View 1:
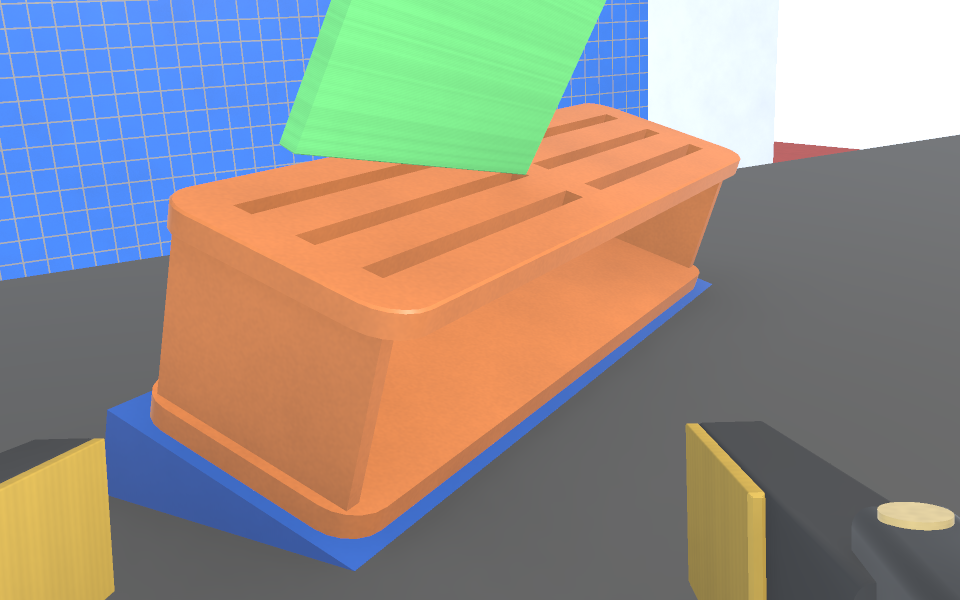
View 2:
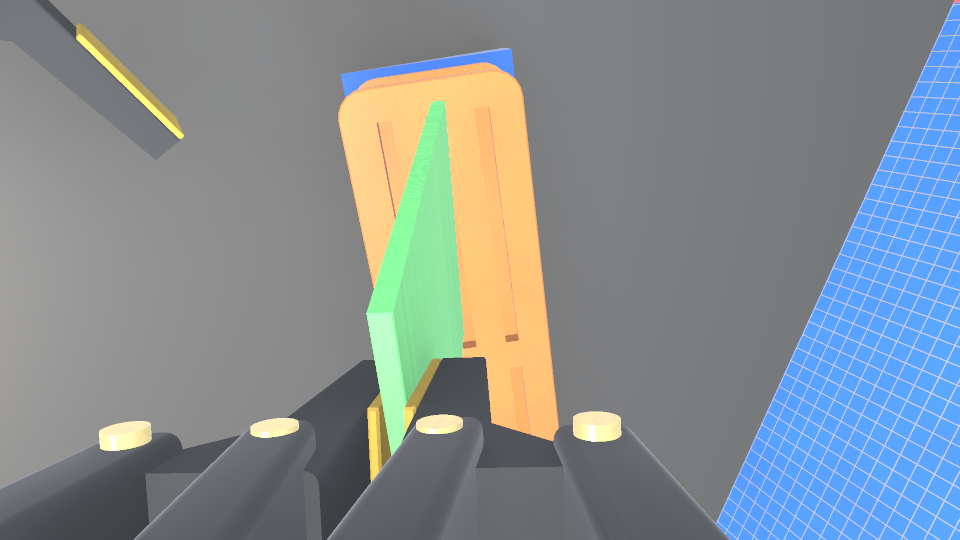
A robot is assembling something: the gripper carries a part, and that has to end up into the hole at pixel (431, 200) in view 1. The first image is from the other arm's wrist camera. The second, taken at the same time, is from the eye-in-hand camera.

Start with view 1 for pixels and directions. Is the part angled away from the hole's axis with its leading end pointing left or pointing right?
left
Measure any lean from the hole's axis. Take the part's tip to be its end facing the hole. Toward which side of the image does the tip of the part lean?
Left
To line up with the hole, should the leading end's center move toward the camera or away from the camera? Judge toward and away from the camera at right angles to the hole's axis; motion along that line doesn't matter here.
away
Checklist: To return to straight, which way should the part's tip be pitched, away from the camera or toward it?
The tip should be pitched 5° away from the camera.
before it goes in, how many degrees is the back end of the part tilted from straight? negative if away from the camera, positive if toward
-5°
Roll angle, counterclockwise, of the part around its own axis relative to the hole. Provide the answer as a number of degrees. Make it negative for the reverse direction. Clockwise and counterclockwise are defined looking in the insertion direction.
-4
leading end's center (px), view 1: (424, 162)
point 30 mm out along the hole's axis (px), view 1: (468, 26)
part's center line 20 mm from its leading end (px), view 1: (472, 47)
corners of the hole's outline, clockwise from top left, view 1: (294, 235), (513, 169), (529, 175), (315, 245)
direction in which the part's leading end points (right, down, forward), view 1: [-0.40, 0.86, 0.32]
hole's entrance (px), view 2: (452, 239)
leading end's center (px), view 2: (449, 228)
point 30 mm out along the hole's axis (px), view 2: (456, 279)
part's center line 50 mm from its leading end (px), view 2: (431, 351)
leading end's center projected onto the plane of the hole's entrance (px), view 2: (448, 220)
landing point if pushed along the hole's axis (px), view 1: (414, 206)
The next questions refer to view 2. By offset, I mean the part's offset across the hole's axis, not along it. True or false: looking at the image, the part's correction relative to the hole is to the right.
True
